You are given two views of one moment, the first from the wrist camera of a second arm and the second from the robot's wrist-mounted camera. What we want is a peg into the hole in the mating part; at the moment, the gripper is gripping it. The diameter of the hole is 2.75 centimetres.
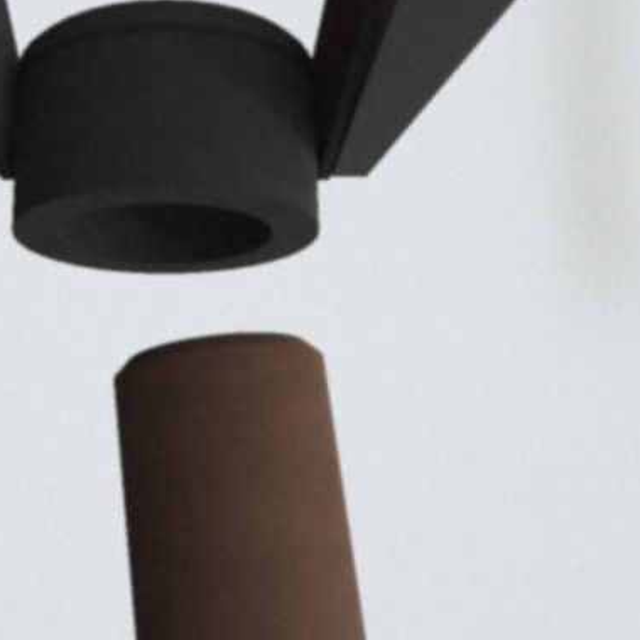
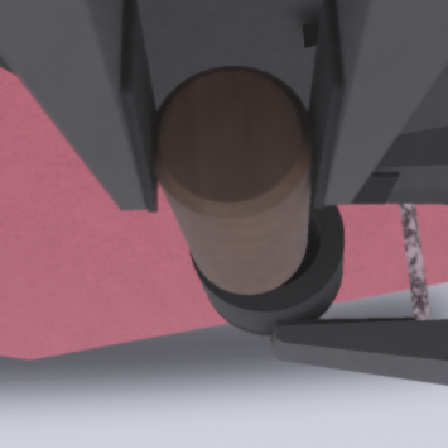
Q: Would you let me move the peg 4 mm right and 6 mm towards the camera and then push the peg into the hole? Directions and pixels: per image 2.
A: No. That move goes the wrong way. Tilt the peg's back end 6° away from the camera, pivoting on its tip. Move the peg 4 mm right and 6 mm away from the camera. Then slide it straight in.
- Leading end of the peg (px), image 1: (216, 354)
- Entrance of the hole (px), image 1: (165, 236)
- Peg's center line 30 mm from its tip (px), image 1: (245, 602)
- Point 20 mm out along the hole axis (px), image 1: (165, 392)
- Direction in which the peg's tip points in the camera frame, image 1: [-0.10, -0.94, 0.32]
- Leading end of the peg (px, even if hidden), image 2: (249, 239)
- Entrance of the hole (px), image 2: (266, 236)
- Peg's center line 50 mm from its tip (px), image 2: (234, 158)
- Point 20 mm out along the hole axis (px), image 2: (259, 203)
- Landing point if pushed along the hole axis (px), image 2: (254, 261)
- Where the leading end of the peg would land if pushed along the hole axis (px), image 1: (214, 243)
